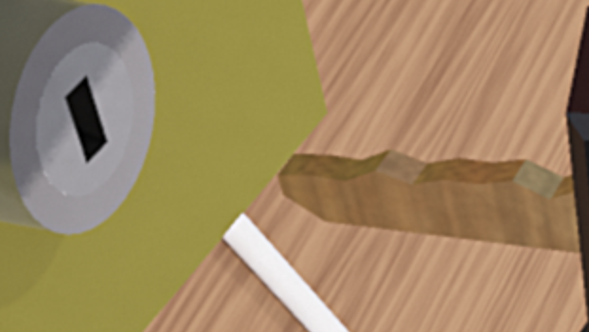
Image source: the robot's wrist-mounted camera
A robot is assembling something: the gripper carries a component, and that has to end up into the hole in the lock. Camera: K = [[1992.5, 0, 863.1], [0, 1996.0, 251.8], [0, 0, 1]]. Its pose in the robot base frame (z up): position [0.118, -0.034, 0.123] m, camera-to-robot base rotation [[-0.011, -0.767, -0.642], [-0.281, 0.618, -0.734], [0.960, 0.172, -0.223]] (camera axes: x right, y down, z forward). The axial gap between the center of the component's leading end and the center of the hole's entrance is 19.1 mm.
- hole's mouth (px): [86, 119]
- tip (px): [288, 174]
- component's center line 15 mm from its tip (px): [470, 195]
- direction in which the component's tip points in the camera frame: [-0.97, -0.12, 0.22]
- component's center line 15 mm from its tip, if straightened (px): [468, 207]
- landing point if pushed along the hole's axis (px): [69, 134]
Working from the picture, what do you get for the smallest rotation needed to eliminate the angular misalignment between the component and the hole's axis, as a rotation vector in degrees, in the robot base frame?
[-2, -3, 0]
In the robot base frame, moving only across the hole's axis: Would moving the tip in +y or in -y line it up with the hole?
-y
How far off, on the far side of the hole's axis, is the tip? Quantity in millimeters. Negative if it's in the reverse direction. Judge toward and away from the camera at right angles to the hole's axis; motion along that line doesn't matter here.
-1.8
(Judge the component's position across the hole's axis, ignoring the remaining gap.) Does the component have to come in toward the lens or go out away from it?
out
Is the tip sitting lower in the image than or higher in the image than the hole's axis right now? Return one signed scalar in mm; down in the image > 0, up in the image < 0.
+1.3
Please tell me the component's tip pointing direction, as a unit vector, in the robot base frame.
[-0.04, 0.04, -1.00]
